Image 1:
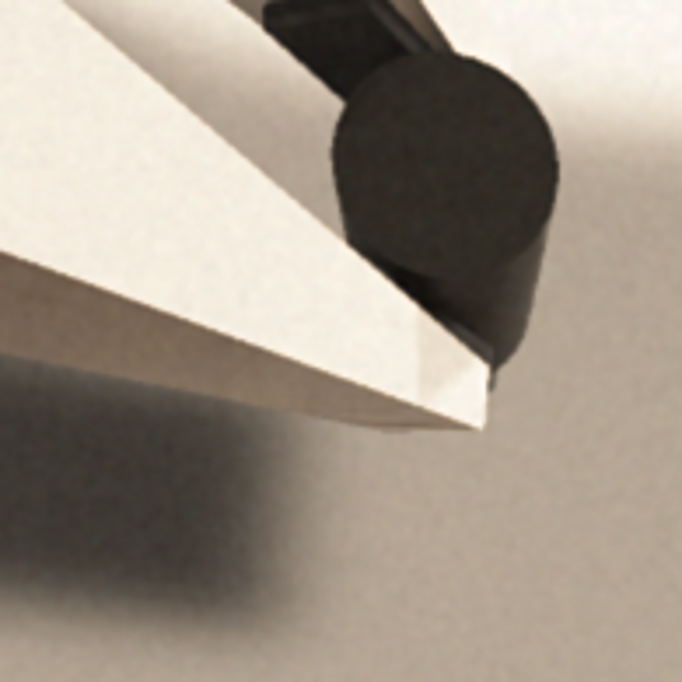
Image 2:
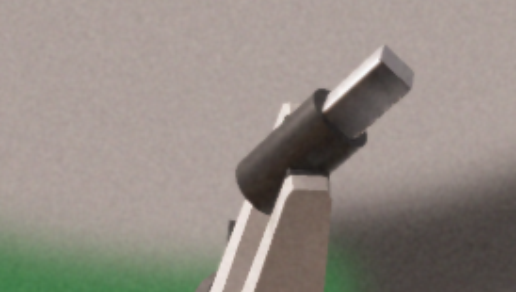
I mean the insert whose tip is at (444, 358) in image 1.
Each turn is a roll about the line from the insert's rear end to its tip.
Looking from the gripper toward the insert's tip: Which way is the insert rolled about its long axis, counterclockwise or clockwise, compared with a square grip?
Counterclockwise
